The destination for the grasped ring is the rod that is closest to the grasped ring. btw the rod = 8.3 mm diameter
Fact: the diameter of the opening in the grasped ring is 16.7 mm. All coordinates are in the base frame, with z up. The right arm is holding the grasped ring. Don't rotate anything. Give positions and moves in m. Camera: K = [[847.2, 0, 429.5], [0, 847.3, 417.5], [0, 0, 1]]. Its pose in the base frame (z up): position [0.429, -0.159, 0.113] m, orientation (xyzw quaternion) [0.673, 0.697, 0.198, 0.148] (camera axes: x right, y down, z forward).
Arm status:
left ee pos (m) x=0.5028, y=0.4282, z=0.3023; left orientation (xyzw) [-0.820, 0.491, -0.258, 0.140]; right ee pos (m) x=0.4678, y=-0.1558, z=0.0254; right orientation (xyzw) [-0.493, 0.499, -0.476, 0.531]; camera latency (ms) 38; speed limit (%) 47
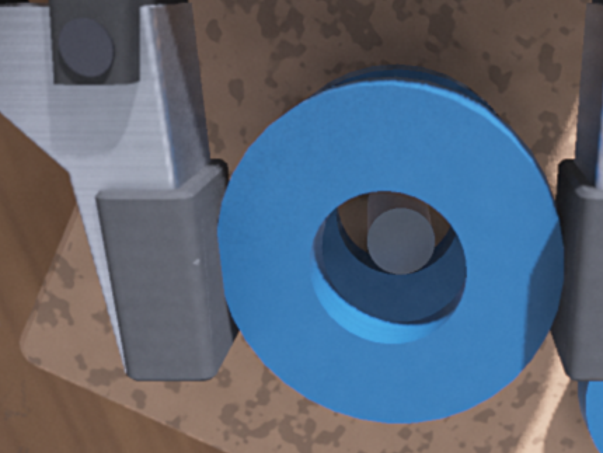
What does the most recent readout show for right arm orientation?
[-0.493, 0.499, -0.476, 0.531]

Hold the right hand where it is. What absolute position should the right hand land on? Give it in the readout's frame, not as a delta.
x=0.4678, y=-0.1558, z=0.0254

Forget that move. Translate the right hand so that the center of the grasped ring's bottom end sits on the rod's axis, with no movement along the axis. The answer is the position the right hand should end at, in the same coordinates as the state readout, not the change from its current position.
x=0.4694, y=-0.1548, z=0.0254
